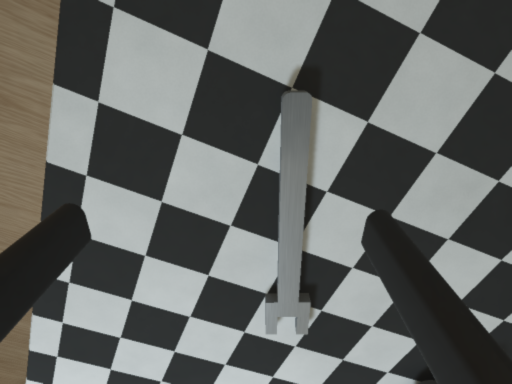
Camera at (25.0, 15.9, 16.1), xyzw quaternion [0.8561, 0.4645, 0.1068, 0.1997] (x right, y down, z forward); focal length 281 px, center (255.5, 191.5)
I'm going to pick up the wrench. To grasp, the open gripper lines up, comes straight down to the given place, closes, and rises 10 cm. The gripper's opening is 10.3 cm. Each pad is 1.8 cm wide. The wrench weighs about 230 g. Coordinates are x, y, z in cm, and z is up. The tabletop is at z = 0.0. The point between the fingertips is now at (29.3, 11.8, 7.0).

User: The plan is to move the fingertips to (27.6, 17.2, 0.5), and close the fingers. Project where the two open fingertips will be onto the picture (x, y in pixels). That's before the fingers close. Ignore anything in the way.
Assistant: (205, 83) and (402, 88)

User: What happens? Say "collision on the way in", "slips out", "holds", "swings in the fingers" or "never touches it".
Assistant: slips out
